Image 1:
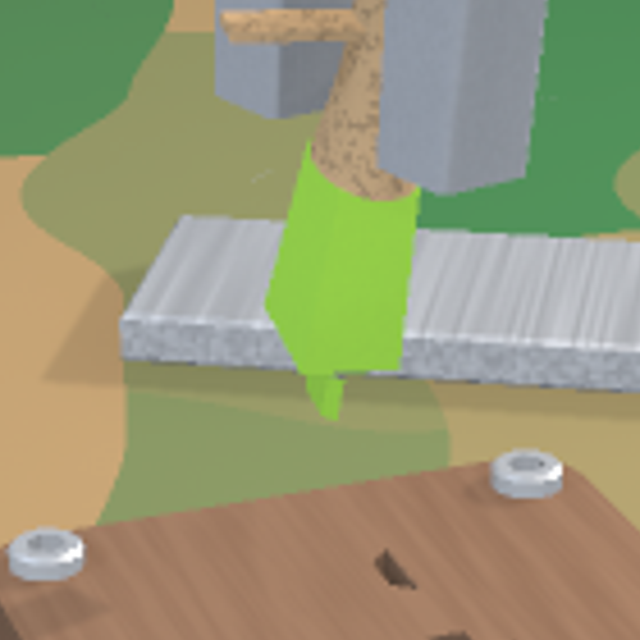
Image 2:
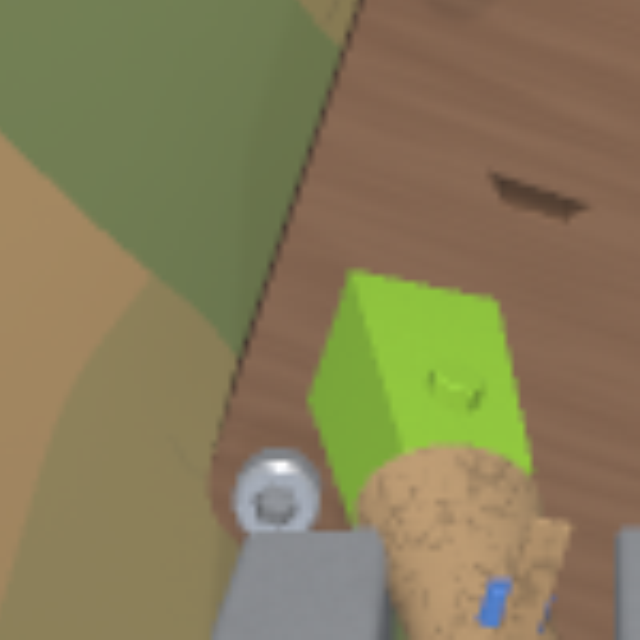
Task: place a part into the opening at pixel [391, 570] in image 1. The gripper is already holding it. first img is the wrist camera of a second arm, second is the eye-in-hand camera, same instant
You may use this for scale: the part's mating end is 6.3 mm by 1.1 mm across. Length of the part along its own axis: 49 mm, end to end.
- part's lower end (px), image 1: (318, 400)
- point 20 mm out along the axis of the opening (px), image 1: (392, 352)
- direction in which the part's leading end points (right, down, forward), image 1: [-0.16, 0.88, 0.44]
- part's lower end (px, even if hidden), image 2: (388, 295)
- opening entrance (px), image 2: (536, 202)
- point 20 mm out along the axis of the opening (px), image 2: (527, 363)
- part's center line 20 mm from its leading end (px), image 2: (437, 474)
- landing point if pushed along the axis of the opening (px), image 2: (403, 201)
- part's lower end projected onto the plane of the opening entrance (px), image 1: (319, 529)
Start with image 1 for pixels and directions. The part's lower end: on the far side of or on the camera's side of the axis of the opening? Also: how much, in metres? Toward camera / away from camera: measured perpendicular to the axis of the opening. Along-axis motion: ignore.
0.008 m to the far side
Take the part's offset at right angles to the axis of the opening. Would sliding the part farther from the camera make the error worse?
Yes
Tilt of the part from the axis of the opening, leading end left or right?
left
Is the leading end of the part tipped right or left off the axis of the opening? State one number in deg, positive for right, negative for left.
-9
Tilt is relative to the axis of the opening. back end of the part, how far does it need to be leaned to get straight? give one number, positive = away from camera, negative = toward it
+11°
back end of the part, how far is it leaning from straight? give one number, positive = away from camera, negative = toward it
-11°
